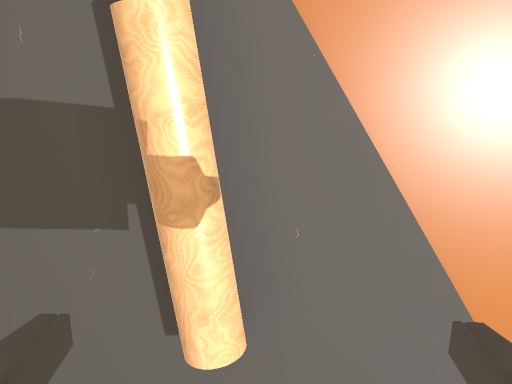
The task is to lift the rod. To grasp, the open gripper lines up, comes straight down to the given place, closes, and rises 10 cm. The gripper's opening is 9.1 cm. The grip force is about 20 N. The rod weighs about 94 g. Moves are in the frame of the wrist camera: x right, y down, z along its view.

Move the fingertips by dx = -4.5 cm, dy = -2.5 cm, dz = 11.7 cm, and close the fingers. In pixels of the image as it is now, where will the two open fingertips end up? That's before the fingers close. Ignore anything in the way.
[75, 207] and [259, 210]

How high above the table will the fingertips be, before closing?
1.6 cm

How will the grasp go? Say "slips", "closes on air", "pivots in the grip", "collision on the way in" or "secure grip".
secure grip

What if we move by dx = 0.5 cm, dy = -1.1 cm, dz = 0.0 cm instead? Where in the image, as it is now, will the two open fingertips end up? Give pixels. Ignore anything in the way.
[92, 282] and [470, 289]

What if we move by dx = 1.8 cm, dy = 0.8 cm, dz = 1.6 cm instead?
[160, 339] and [490, 346]
